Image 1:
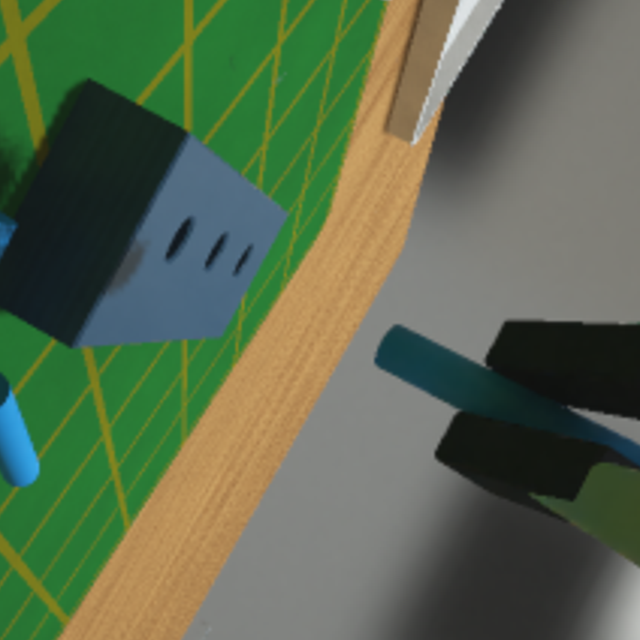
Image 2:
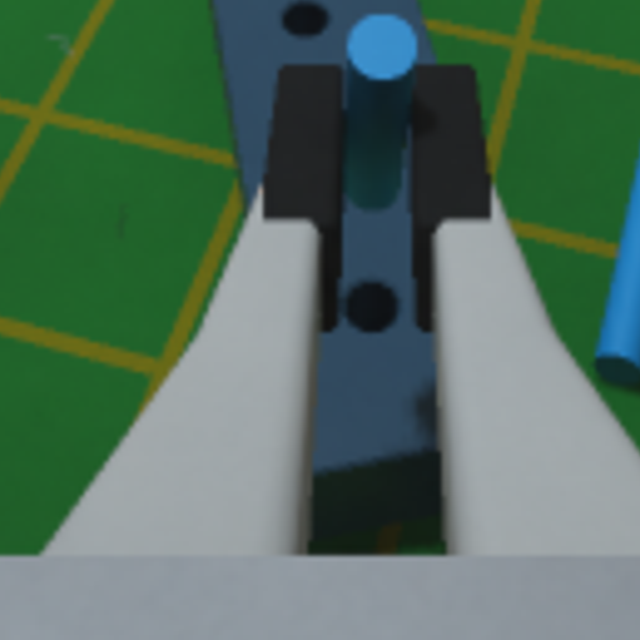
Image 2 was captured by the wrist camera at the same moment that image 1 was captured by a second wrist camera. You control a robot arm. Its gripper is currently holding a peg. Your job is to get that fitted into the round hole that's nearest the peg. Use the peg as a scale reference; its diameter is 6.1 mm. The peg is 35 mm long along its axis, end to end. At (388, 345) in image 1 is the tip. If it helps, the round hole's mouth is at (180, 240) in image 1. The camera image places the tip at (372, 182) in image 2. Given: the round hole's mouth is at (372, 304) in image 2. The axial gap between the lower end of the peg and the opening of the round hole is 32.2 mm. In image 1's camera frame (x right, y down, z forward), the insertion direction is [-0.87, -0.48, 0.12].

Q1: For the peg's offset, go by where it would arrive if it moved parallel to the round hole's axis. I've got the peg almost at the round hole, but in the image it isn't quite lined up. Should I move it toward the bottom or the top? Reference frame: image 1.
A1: bottom
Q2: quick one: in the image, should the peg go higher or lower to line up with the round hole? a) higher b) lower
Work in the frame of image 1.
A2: b
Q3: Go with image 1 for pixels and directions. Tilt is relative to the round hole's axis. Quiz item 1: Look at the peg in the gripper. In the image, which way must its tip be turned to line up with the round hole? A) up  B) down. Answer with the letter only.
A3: A
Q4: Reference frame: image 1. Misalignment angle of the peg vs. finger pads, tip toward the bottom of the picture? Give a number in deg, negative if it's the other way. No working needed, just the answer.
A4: -2
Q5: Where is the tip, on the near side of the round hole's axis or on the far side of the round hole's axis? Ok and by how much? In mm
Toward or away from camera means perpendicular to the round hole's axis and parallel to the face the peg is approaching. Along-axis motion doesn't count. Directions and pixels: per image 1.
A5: 6.9 mm to the near side
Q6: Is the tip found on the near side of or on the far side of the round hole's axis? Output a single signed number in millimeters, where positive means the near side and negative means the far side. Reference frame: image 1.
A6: 6.9
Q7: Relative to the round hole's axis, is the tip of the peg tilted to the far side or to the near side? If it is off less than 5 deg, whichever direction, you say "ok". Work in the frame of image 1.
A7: far side
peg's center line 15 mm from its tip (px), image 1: (492, 399)
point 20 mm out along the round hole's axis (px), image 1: (305, 309)
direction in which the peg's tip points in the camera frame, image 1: [-0.80, -0.41, 0.43]
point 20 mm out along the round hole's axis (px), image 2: (372, 200)
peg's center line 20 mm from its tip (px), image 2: (377, 112)
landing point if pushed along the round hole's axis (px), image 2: (371, 357)
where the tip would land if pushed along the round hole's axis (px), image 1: (172, 226)
